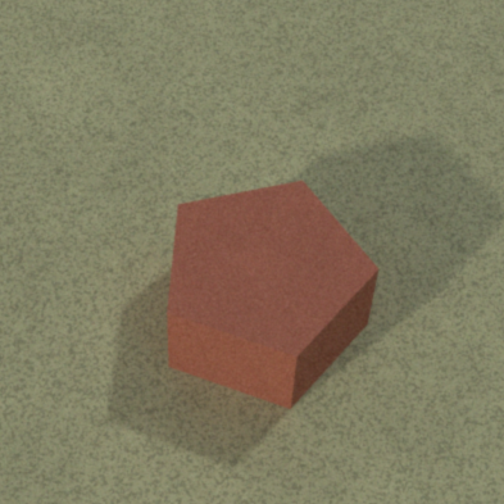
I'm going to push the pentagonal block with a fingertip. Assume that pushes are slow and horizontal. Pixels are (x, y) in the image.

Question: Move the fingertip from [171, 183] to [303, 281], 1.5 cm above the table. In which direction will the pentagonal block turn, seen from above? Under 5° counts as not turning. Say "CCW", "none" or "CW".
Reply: CW
